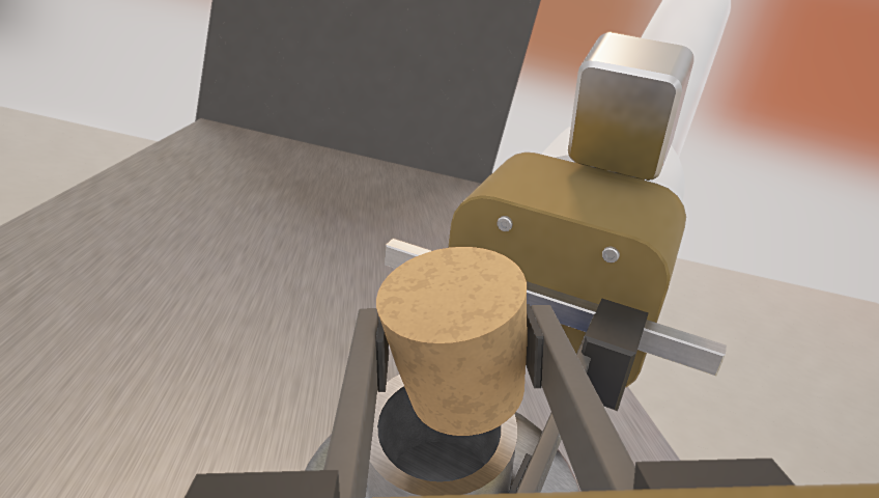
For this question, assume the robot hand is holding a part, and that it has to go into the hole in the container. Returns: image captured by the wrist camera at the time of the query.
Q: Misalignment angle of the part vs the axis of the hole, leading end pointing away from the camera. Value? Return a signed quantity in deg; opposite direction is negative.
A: -4

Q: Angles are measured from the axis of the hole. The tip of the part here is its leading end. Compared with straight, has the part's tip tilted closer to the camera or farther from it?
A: Closer to the camera.

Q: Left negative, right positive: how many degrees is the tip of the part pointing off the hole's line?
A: 9°

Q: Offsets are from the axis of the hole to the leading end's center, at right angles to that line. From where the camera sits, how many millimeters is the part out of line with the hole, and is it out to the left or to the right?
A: 5.3 mm, to the right
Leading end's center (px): [467, 389]
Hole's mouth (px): [439, 425]
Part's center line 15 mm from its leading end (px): [457, 332]
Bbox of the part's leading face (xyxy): [411, 349, 524, 435]
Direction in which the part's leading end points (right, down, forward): [0.14, 0.81, 0.57]
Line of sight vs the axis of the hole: 35°
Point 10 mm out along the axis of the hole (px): [439, 394]
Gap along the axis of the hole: 12.1 mm
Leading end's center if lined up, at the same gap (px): [439, 388]
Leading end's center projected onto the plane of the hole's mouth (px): [465, 426]
